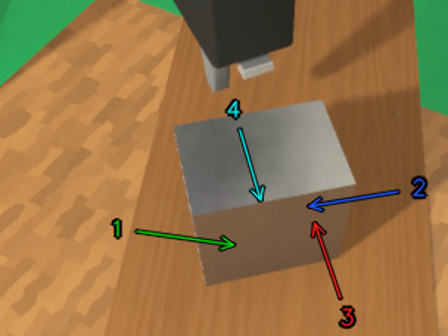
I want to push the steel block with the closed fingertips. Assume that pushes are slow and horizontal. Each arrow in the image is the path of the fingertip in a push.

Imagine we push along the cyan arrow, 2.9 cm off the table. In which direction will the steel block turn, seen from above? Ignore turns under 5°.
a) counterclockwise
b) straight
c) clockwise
b
